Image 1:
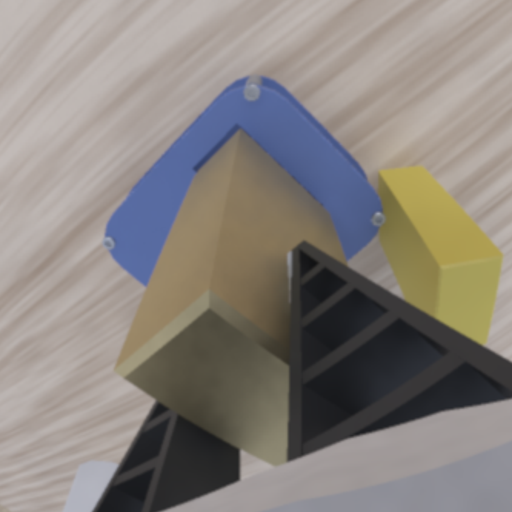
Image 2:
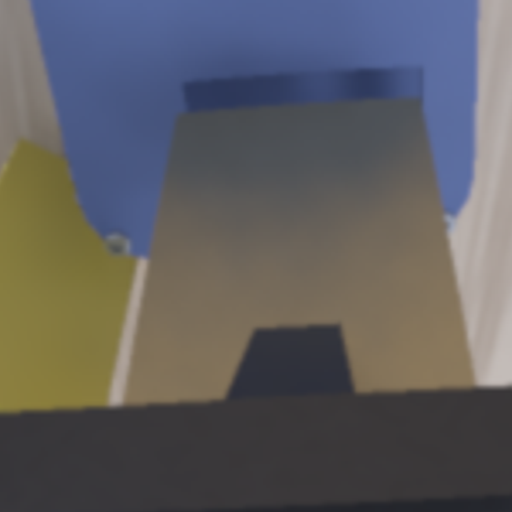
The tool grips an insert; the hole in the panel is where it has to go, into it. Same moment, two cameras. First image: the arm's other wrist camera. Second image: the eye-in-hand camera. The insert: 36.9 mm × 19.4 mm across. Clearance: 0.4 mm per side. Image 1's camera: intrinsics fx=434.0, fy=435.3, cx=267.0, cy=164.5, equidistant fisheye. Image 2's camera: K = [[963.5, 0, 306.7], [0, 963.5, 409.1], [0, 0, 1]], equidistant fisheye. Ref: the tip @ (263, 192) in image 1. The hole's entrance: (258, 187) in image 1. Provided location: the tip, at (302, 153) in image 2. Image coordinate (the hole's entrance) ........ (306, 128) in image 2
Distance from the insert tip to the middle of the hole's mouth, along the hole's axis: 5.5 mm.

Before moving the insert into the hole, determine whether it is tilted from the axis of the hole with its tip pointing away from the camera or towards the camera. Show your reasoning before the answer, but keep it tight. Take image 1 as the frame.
Tip at (263, 192)
50 mm back along its center line: (264, 287)
If it were straight, that would be at (258, 293)
The difference has a component of 5.9 px towards the camera
At about 4.2 px/mm, that's 5.9 / 4.2 = 1.4 mm
Its rear end leans asin(1.4 / 50) = 2° that way, so its tip points away from the camera
Answer: away
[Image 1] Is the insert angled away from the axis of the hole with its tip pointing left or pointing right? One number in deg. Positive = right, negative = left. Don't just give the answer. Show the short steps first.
Tip at (263, 192)
50 mm back along its center line: (264, 287)
If it were straight, that would be at (258, 293)
The difference has a component of 5.4 px right
At about 5.22 px/mm, that's 5.4 / 5.22 = 1.0 mm
Its rear end leans asin(1.0 / 50) = 1° that way, so its tip points left
Answer: -1
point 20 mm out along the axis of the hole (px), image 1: (256, 215)
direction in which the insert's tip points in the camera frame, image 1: [-0.01, -0.30, 0.95]
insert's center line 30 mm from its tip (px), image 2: (303, 273)
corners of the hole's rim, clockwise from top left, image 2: (181, 82), (422, 66), (423, 174), (199, 188)
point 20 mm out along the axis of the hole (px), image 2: (306, 194)
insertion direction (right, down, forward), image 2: [0.00, -0.71, 0.70]
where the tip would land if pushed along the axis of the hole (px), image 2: (302, 136)
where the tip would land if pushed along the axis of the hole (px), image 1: (263, 185)
